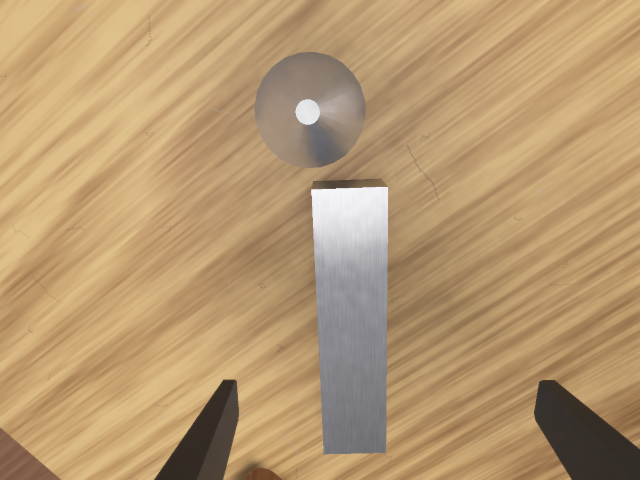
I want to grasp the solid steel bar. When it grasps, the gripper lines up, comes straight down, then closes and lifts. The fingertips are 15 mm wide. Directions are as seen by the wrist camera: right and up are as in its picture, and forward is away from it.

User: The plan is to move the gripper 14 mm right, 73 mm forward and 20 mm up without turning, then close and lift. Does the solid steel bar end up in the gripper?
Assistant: Yes.
